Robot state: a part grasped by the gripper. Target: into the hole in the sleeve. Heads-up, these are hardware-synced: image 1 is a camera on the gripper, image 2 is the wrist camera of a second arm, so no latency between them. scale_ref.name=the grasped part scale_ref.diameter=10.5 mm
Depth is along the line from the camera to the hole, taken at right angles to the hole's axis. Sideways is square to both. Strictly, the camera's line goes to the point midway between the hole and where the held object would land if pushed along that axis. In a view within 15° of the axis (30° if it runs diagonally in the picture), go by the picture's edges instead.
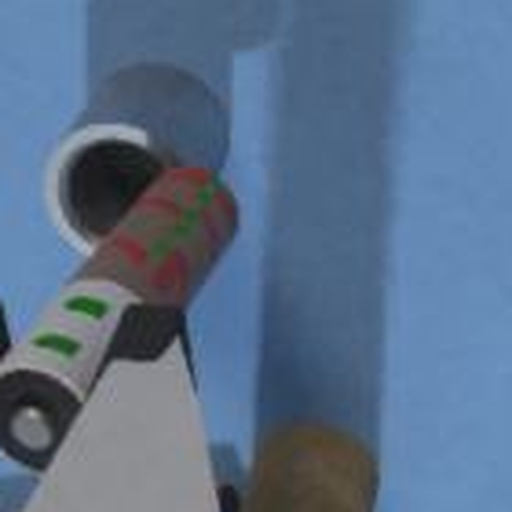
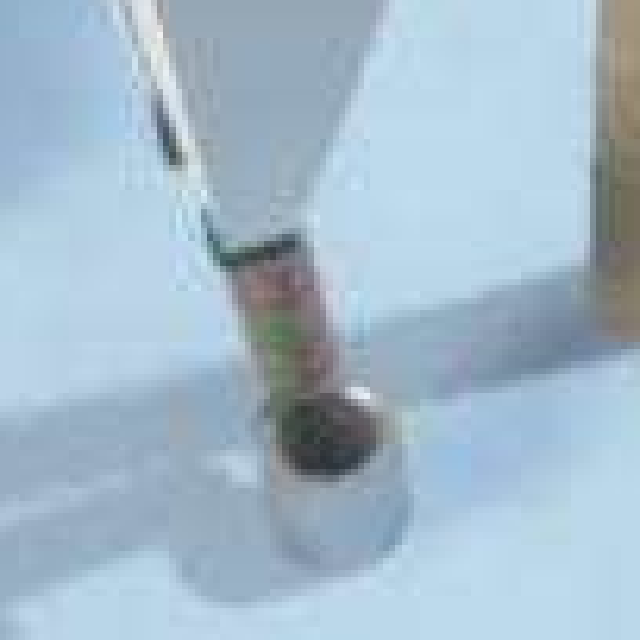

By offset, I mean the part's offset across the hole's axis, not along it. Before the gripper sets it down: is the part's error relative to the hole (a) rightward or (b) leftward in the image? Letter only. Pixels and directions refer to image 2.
b
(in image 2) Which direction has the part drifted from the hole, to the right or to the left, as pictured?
It has drifted to the left.
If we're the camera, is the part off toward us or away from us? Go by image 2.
away from us
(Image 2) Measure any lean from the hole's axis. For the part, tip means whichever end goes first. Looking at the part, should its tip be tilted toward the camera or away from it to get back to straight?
toward
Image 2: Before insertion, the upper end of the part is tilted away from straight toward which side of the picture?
Left
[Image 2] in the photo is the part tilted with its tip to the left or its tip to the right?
right
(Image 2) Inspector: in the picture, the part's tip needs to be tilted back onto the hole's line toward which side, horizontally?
Left
